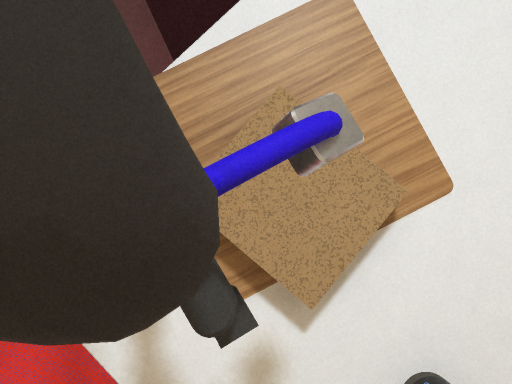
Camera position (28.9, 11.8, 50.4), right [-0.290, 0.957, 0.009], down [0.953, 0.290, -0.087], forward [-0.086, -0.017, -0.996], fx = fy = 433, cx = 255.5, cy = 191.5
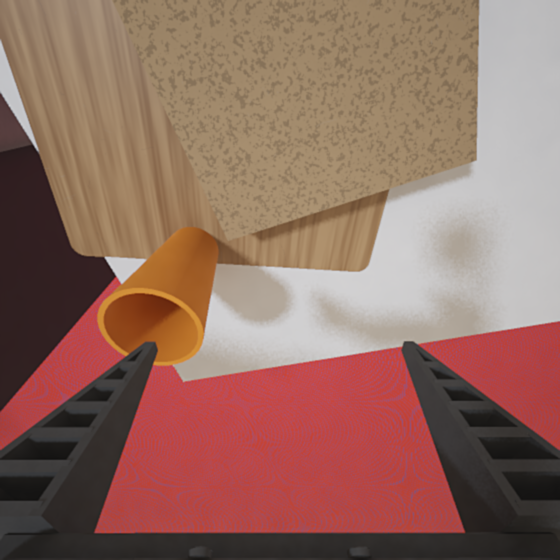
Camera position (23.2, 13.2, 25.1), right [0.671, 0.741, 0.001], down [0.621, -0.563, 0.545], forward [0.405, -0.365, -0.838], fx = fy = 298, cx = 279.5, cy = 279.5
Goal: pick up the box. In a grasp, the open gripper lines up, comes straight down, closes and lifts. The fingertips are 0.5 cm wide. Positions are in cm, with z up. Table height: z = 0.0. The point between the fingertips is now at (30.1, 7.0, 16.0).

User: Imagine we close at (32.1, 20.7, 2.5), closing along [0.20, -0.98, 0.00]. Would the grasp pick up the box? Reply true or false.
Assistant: false
